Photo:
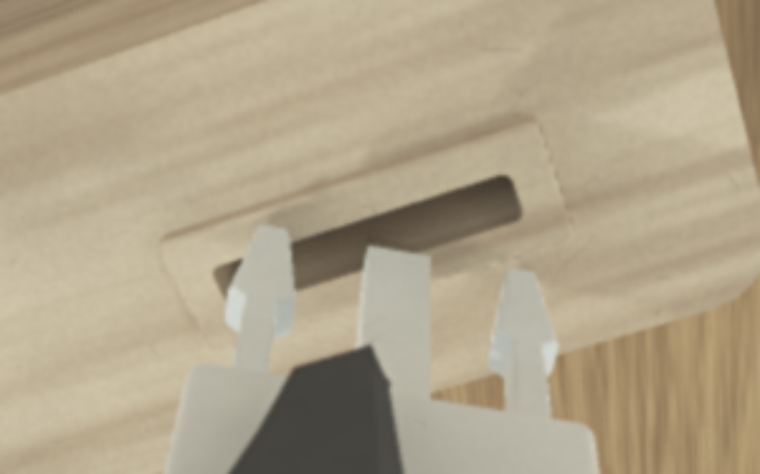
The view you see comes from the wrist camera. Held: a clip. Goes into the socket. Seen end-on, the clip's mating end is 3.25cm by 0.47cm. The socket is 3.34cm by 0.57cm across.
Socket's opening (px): (366, 244)
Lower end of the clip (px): (395, 268)
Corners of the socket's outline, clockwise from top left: (208, 268), (509, 171), (526, 219), (231, 312)
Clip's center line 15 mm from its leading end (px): (392, 345)
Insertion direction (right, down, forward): [-0.02, -0.62, 0.79]
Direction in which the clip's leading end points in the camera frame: [-0.02, -0.62, 0.79]
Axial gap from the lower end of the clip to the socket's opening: 2 mm
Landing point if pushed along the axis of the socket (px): (395, 257)
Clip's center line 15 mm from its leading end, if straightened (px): (392, 345)
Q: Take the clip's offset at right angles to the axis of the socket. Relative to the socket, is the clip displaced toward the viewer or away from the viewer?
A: Away from the viewer
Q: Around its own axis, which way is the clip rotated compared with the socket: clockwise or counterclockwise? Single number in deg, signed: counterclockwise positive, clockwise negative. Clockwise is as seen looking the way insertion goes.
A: -30.5
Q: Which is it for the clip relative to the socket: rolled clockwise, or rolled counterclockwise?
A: Clockwise
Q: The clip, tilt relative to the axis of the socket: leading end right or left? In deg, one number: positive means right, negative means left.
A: 0.0
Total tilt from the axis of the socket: 0.0°
